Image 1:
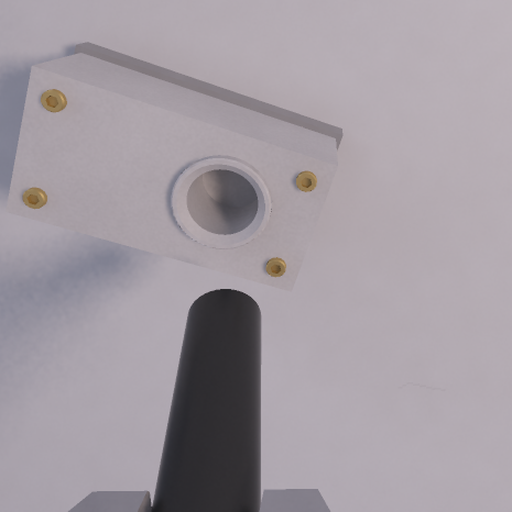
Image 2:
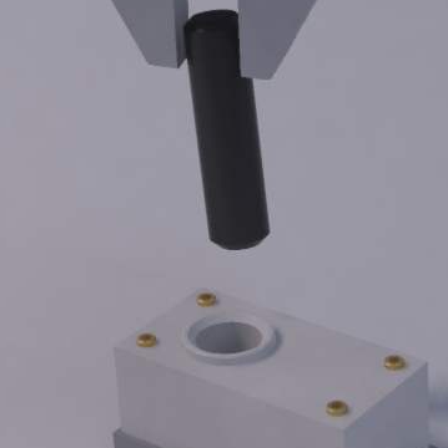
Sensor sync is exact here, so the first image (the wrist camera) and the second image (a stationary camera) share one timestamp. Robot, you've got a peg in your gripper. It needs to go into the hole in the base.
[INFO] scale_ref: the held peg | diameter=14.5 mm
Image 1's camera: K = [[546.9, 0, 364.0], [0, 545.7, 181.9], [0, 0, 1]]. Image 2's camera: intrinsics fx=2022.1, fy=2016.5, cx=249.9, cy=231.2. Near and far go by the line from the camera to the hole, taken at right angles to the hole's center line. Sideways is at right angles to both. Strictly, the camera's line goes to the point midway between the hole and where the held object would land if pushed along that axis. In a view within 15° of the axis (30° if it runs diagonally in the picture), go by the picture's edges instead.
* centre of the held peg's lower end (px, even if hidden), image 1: (225, 311)
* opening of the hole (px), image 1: (221, 205)
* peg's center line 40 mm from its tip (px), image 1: (208, 494)
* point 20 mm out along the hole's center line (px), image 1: (202, 246)
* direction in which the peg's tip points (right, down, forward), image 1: [-0.17, -0.43, 0.89]
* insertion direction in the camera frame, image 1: [-0.07, -0.33, 0.94]
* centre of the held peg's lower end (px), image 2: (240, 242)
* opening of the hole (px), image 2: (228, 332)
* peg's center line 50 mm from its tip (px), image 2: (216, 37)
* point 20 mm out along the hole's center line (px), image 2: (223, 256)
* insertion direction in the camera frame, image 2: [0.05, 0.88, 0.46]
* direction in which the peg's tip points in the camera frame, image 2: [0.11, 0.93, 0.34]
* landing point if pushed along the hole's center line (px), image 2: (243, 294)
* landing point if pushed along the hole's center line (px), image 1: (235, 277)

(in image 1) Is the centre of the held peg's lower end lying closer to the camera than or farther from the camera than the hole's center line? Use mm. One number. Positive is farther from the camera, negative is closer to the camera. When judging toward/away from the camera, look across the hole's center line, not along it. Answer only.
+15.8

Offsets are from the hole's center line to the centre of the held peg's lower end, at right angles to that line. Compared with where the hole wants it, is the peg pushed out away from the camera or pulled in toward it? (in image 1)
Pushed out

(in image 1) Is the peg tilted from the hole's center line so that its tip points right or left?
left

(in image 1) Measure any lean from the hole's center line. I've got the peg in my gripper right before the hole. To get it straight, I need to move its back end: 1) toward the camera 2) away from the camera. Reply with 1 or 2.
1

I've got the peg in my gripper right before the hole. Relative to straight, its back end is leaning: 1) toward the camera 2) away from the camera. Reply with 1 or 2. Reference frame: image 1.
2
